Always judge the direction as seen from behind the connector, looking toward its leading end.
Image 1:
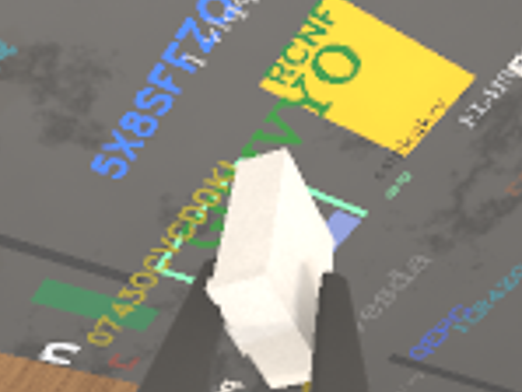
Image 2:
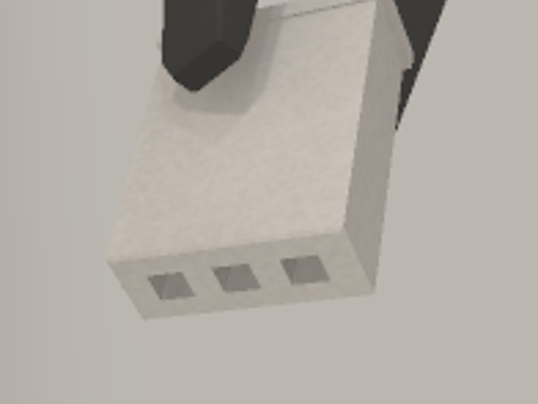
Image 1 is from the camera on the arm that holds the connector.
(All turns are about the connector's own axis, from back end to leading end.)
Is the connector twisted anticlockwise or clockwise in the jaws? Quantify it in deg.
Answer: anticlockwise, 28°
